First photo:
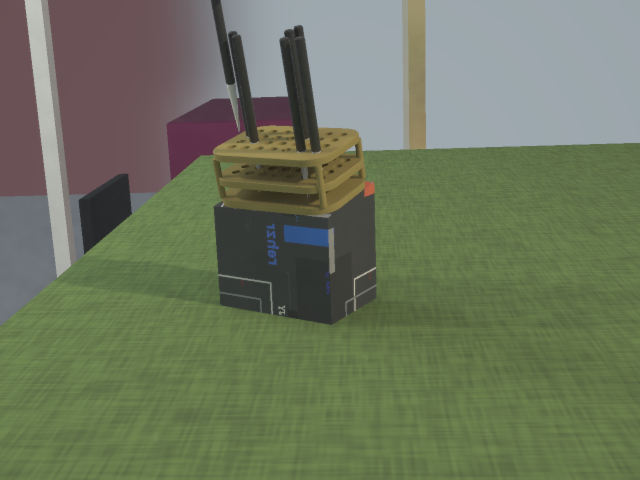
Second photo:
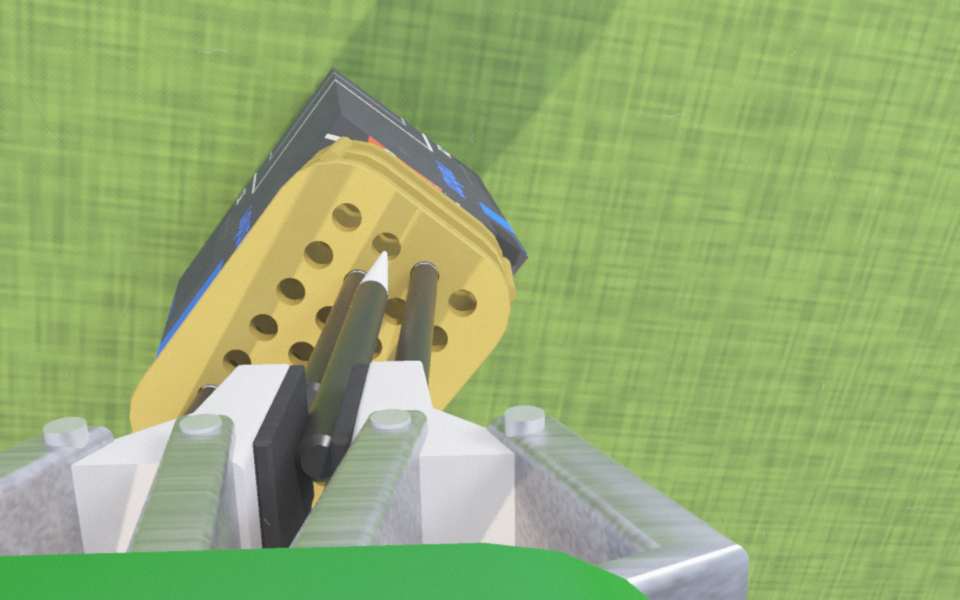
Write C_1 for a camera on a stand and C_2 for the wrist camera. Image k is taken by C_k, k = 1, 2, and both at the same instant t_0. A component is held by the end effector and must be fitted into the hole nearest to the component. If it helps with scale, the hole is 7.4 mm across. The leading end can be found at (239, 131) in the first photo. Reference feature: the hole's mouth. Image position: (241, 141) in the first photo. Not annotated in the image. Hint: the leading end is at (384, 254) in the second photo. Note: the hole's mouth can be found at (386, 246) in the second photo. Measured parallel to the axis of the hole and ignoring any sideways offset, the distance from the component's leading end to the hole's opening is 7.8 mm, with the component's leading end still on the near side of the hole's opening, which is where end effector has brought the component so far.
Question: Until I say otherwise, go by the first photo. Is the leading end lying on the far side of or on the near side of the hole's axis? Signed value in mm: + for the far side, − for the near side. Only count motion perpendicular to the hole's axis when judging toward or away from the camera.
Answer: 0
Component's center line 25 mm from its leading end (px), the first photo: (233, 97)
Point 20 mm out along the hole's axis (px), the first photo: (236, 115)
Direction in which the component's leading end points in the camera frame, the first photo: [0.14, 0.90, 0.40]
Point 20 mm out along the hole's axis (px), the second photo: (379, 267)
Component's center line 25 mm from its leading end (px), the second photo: (375, 281)
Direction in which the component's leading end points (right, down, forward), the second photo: [-0.02, -0.28, 0.96]
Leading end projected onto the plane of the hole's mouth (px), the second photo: (386, 246)
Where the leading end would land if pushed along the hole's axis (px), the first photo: (241, 141)
